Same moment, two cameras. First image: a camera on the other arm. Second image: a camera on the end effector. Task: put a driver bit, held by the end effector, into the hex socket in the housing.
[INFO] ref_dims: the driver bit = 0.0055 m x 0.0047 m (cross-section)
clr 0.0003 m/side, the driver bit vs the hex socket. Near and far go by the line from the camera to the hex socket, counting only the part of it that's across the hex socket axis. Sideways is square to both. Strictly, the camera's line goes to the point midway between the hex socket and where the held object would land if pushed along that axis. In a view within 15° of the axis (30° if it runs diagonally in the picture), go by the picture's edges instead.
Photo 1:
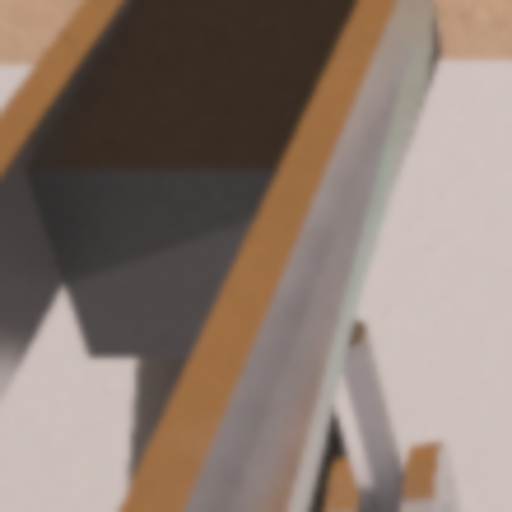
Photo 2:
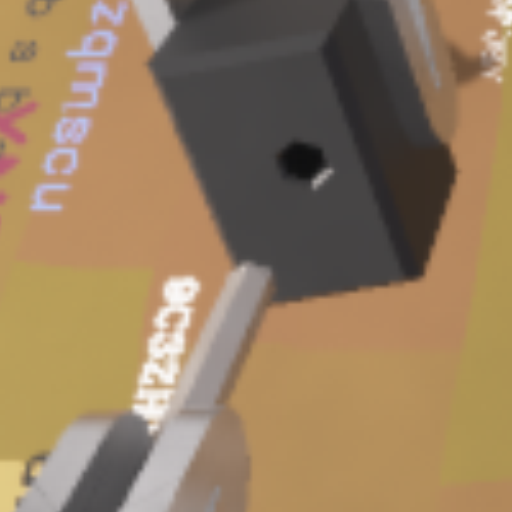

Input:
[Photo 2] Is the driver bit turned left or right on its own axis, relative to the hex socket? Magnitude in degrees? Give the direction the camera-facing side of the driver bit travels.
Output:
Unclear from this view: somewhere between 3 degrees left and 26 degrees right. I'd look again from closer, or from another side.

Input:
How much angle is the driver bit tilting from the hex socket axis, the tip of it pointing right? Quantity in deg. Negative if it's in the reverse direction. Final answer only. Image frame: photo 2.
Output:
-1

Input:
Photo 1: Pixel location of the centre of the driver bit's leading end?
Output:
[342, 336]

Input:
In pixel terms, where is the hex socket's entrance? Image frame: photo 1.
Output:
[309, 214]

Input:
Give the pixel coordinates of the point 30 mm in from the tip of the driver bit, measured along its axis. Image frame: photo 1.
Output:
[385, 495]

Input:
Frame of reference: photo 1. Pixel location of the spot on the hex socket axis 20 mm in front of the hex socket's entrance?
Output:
[337, 336]

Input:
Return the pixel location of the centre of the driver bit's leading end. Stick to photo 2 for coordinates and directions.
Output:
[253, 279]

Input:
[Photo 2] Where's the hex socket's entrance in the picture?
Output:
[303, 164]

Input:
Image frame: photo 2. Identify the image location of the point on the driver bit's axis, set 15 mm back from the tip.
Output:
[213, 368]

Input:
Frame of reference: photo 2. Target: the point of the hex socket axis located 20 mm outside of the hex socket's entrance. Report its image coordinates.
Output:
[255, 261]

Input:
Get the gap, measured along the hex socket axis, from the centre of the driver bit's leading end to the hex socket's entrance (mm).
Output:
22 mm

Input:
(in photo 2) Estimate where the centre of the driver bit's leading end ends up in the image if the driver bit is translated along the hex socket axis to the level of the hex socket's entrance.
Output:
[306, 172]

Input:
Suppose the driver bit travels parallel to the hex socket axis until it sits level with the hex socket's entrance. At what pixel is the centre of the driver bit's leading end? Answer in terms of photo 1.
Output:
[312, 204]
